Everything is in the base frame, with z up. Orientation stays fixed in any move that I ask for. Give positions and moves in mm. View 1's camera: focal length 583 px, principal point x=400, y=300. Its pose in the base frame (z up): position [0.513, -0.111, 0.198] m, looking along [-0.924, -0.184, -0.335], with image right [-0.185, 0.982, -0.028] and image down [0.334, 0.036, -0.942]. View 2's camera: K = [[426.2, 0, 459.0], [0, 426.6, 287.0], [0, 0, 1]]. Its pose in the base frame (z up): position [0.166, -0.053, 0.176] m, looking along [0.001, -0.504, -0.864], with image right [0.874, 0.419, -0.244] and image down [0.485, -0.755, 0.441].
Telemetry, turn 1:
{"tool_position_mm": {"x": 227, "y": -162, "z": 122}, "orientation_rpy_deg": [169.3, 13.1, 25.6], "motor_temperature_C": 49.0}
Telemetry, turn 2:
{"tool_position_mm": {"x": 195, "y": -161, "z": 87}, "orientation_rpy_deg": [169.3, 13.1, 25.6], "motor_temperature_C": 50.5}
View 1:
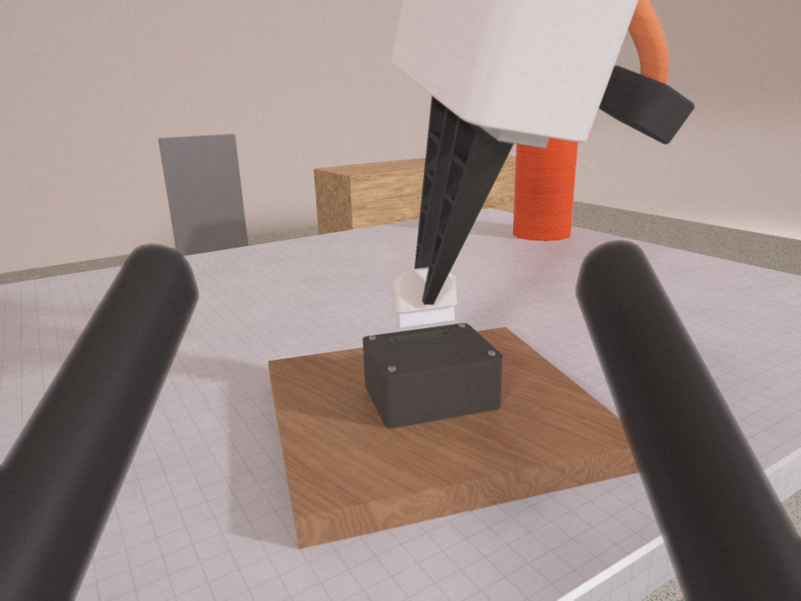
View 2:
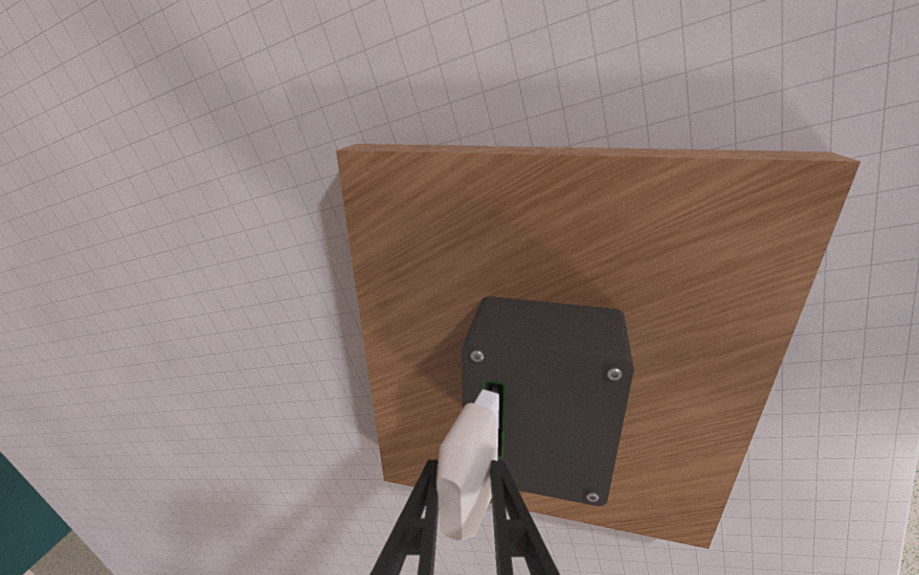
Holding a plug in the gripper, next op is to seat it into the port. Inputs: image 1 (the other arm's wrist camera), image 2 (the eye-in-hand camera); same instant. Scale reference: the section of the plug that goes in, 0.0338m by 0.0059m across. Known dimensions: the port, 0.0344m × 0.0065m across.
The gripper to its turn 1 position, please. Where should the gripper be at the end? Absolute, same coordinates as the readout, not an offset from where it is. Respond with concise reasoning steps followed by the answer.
Now at {"x": 195, "y": -161, "z": 87}
Move by {"x": 32, "y": -1, "z": 35}
x: 195 + 32 = 227
y: -161 - 1 = -162
z: 87 + 35 = 122
Final answer: {"x": 227, "y": -162, "z": 122}
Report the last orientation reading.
[169.3, 13.1, 25.6]
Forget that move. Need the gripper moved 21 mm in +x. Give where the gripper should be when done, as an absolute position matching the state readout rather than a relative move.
{"x": 216, "y": -161, "z": 87}
